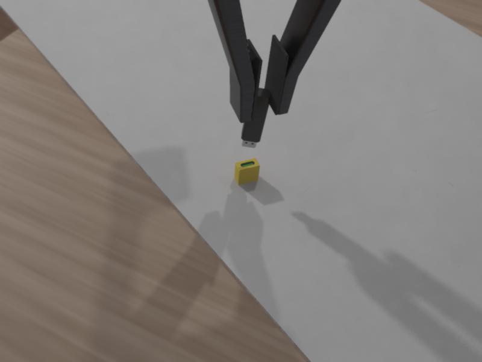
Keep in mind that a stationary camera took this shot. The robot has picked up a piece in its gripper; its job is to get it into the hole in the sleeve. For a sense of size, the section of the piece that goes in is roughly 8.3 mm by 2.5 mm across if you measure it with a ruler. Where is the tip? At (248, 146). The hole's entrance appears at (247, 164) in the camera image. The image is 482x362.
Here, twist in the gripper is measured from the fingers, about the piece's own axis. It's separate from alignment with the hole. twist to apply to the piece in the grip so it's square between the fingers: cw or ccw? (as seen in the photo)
ccw
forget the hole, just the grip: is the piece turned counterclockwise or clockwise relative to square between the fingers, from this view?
clockwise
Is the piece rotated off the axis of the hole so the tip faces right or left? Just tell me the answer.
left
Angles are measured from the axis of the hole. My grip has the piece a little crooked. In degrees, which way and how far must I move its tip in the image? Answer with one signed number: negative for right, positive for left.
-5.4°
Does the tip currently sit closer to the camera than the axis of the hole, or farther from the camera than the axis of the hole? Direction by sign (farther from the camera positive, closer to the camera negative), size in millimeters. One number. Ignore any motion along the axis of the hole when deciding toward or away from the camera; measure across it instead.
+3.4
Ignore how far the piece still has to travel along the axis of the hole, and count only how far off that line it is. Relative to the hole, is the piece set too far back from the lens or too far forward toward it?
Too far back from the lens, 3.4 mm.
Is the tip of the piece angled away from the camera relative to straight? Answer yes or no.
no
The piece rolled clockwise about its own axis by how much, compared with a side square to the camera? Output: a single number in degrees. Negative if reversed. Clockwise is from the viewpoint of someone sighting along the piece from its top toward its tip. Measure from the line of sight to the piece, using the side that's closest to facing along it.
-6.5
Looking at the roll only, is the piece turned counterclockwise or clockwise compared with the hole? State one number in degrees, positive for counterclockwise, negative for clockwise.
-24.2
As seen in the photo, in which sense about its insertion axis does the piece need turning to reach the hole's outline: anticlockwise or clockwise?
anticlockwise
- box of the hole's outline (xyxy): [240, 161, 254, 166]
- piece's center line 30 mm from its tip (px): (258, 105)
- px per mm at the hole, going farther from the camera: 1.2
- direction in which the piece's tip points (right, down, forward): [-0.16, 0.69, 0.71]
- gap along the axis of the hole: 11.5 mm
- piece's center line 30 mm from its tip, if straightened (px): (252, 106)
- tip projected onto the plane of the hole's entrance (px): (247, 159)
